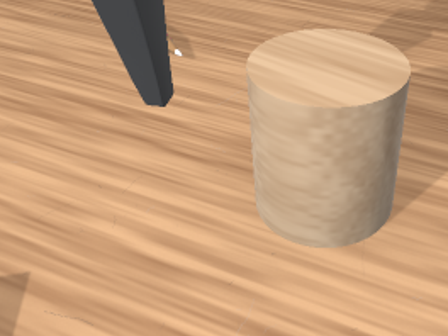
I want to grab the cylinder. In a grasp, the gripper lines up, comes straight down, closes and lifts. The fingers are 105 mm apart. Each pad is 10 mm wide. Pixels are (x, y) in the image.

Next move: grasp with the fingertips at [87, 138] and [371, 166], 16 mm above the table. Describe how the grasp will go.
A finger hits the cylinder on the way in.
